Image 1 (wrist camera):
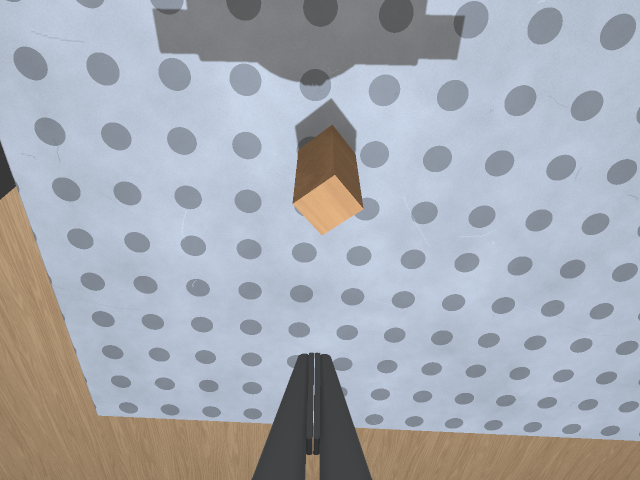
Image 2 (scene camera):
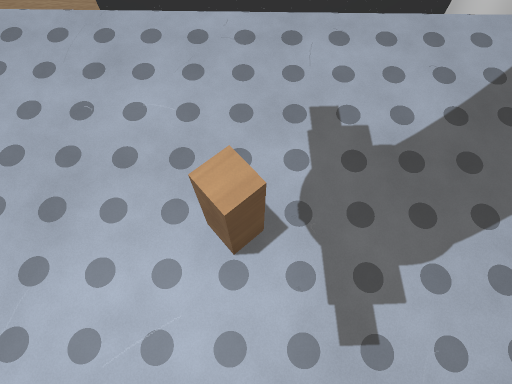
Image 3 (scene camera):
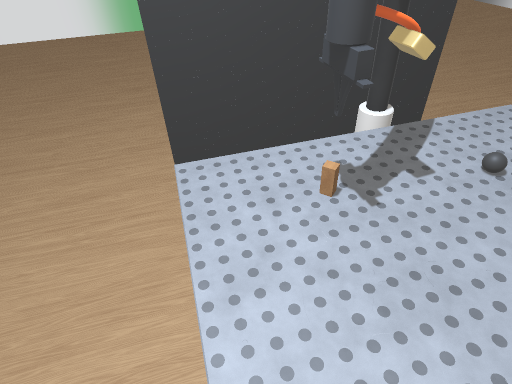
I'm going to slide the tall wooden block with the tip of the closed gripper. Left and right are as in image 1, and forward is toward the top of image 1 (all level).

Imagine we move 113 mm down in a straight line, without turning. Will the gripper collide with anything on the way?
Yes.
